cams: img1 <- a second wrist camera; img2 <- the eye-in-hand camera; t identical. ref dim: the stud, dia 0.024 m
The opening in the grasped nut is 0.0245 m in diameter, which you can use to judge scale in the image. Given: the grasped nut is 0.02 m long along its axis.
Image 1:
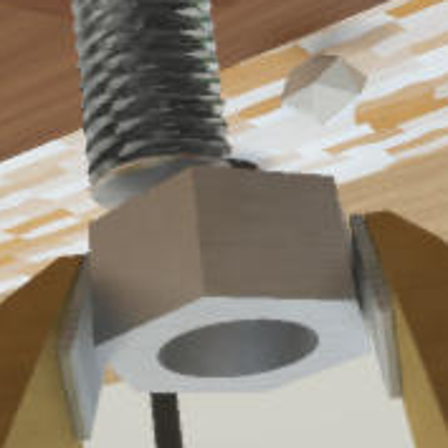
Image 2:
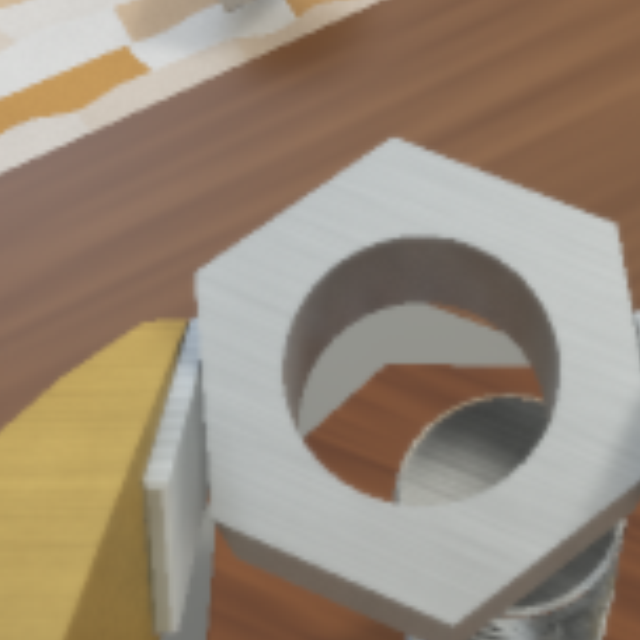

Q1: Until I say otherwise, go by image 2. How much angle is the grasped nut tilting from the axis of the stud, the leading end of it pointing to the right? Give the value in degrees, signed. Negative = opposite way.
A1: -1
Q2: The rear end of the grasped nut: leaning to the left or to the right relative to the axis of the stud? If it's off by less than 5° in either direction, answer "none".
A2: none
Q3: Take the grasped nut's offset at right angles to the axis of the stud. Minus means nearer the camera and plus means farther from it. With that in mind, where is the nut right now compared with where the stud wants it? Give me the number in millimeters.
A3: +5.9 mm
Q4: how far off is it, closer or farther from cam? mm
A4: farther, 5.9 mm
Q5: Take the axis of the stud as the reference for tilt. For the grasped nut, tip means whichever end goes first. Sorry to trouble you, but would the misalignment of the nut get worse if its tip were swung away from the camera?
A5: Yes
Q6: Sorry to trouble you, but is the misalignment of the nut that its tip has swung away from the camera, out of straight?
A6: Yes
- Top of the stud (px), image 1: (163, 190)
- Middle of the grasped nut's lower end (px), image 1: (224, 228)
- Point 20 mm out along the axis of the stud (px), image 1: (178, 314)
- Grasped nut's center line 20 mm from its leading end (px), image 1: (238, 347)
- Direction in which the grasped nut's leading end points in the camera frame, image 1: [-0.10, -0.82, 0.56]
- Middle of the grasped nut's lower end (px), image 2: (422, 421)
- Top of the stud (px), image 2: (509, 499)
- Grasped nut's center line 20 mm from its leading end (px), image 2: (421, 367)
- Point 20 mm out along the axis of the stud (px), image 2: (513, 422)
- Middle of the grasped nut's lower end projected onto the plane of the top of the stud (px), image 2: (424, 443)
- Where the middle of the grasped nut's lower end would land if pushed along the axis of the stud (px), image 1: (219, 194)
